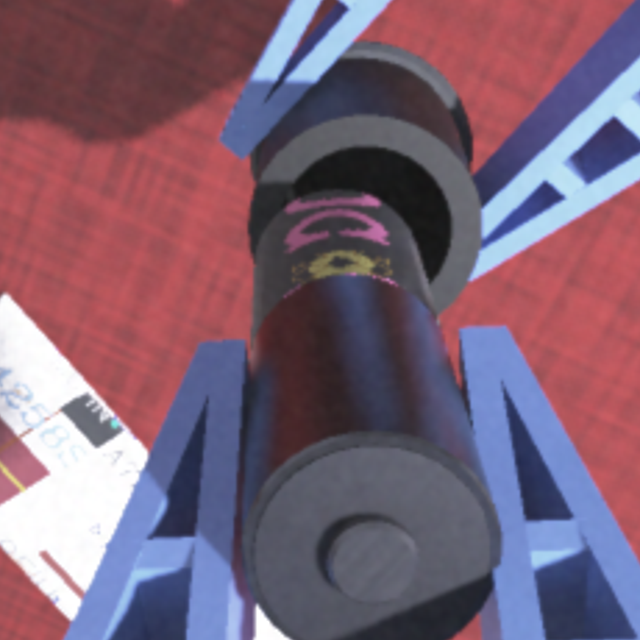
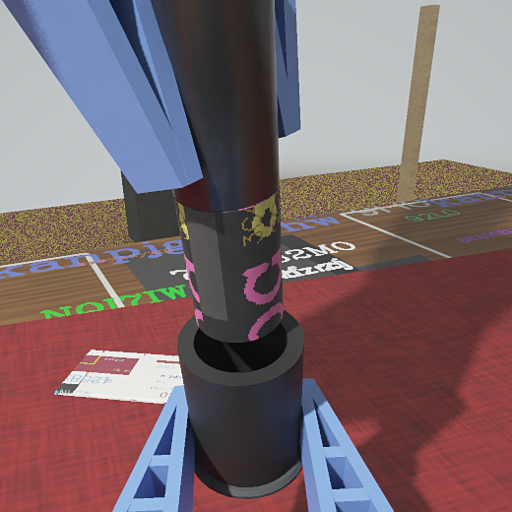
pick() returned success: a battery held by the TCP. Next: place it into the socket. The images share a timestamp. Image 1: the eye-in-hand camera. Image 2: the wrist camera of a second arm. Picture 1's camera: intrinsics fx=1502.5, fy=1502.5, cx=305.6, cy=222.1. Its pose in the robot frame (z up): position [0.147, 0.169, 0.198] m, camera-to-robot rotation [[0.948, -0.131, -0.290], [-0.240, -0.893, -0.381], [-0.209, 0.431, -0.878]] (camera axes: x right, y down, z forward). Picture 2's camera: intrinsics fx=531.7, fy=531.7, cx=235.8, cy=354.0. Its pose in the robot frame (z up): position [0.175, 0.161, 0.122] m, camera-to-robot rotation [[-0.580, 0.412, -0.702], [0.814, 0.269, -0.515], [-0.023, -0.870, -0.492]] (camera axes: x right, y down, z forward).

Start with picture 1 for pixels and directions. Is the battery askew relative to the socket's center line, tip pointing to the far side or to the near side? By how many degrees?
0.1 degrees to the far side

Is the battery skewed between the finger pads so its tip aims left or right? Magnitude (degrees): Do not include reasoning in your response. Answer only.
2.4 degrees left

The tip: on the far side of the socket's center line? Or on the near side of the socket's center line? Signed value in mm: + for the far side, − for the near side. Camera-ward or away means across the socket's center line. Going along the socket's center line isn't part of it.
3

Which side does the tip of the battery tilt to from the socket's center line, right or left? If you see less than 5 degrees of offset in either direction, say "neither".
neither

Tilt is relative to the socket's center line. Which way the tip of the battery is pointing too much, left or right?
It points too much to the left.

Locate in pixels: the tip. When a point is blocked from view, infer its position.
[336, 268]

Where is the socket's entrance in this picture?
[365, 230]

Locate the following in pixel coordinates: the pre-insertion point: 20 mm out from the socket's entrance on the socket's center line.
[369, 308]

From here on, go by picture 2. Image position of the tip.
[239, 313]

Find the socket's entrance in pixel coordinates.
[240, 339]

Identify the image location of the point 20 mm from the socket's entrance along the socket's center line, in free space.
[232, 229]

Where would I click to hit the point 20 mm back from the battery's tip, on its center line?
[227, 203]

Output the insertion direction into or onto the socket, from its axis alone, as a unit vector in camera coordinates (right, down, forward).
[0.06, 0.72, 0.69]

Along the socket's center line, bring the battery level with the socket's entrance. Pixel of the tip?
[240, 324]

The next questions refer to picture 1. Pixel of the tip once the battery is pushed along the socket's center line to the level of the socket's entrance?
[336, 260]

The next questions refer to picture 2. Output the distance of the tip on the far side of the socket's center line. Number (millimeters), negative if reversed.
4

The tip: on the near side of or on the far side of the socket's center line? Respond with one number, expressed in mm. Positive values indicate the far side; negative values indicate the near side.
4

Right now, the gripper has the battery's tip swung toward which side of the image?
Right

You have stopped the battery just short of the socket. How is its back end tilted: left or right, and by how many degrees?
Left, 1.7°
